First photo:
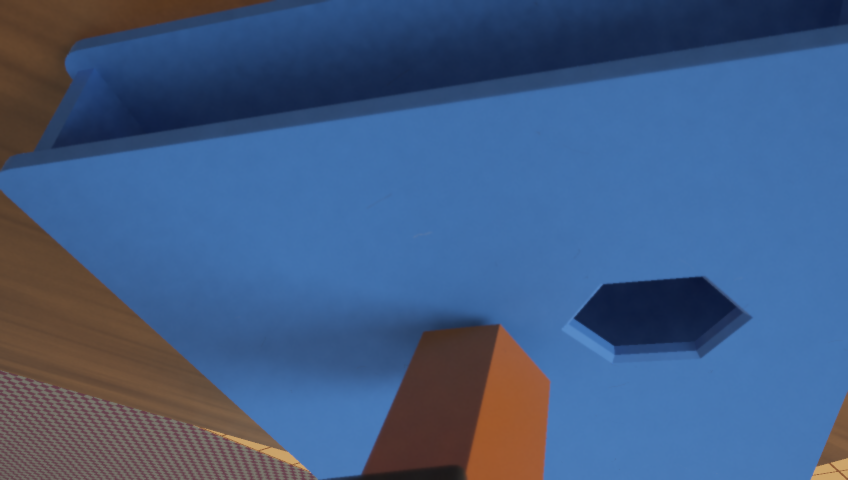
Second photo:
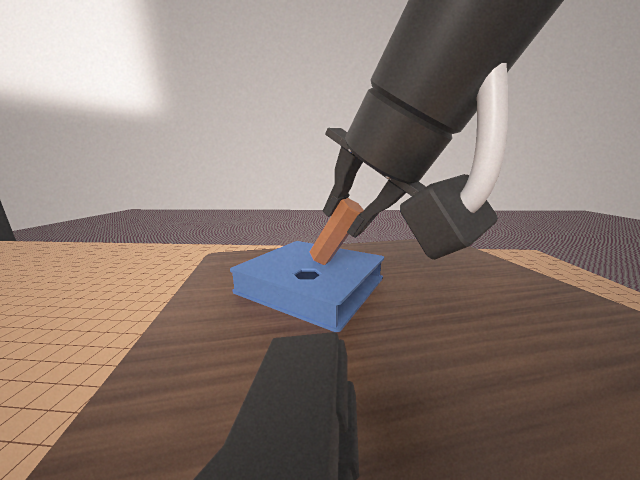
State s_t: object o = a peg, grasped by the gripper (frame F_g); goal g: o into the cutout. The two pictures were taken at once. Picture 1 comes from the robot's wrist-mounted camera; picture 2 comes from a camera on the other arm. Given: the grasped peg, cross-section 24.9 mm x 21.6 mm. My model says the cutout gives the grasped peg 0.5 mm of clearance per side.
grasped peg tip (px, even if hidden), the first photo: [474, 383]
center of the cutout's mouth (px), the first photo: [653, 323]
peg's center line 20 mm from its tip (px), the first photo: [455, 458]
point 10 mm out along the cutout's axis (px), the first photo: [661, 383]
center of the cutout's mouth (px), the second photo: [307, 273]
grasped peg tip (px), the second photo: [319, 257]
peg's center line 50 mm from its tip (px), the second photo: [343, 221]
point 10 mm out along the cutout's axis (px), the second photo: [307, 263]
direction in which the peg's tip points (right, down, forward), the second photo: [-0.45, 0.72, 0.52]
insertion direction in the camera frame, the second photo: [0.01, 0.96, 0.28]
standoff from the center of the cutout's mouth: 7 mm
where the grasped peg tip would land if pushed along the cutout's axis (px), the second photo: [319, 262]
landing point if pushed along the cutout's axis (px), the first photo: [476, 347]
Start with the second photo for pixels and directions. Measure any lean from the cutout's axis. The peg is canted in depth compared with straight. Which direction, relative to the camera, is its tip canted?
Away from the camera
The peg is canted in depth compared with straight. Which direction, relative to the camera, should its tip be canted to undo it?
Toward the camera
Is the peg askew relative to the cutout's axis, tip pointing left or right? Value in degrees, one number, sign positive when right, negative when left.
-27
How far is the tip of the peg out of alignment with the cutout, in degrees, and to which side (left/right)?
27 degrees, left
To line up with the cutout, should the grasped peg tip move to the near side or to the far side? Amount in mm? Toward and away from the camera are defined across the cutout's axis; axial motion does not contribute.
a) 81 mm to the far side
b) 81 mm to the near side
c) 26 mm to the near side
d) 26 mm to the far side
c
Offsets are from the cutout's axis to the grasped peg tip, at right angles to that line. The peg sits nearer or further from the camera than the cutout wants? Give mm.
Further, 26 mm.
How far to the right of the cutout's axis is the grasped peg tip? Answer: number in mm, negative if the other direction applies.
13
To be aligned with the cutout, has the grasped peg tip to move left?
yes
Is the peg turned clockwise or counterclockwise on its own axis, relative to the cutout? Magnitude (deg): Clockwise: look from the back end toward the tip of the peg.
counterclockwise, 1 degree
